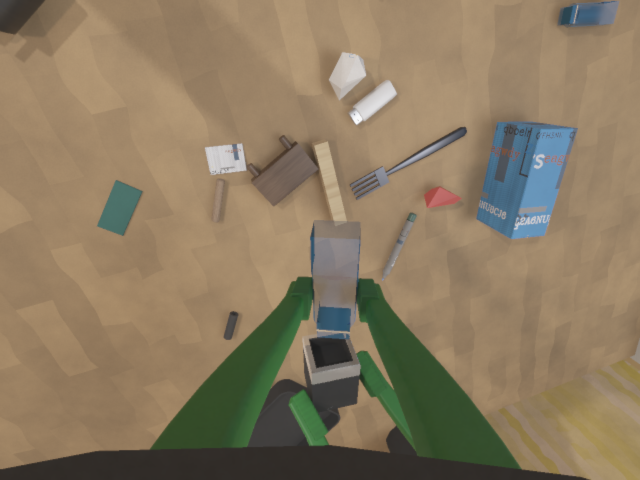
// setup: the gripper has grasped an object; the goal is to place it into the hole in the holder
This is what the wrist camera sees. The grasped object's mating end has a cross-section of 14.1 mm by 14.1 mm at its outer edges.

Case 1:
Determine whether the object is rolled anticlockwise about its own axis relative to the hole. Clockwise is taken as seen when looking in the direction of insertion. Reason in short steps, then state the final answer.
Across its leading end, its midline runs from (319, 325) to (349, 327)
Matched to the hole, that would run from (319, 329) to (348, 324)
So it's rolled about 18° clockwise
Answer: no
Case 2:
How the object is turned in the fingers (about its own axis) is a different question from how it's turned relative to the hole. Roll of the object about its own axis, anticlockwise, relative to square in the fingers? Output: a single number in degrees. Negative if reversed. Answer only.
-3
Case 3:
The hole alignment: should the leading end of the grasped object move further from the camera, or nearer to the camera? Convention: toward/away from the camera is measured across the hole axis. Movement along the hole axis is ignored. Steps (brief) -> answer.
Leading end at (334, 326), hole at (330, 349)
Gap along the axis ≈ 12.9 mm
Pushed straight in, it lands at (333, 346)
Its miss has a component of 3.3 px further from the camera
Scale that way ≈ 1.72 px/mm
Offset = 3.3 / 1.72 = 1.9 mm
Answer: nearer
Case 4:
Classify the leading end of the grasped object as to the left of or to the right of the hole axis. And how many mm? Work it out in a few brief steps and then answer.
Leading end at (334, 326), hole at (330, 349)
Gap along the axis ≈ 12.9 mm
Pushed straight in, it lands at (333, 346)
Its miss has a component of 3.5 px to the right
Scale that way ≈ 2.15 px/mm
Offset = 3.5 / 2.15 = 1.6 mm
Answer: right, 1.6 mm
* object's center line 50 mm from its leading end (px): (336, 230)
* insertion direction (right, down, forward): [0.01, 0.84, 0.54]
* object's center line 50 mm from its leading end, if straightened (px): (336, 230)
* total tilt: 0 degrees
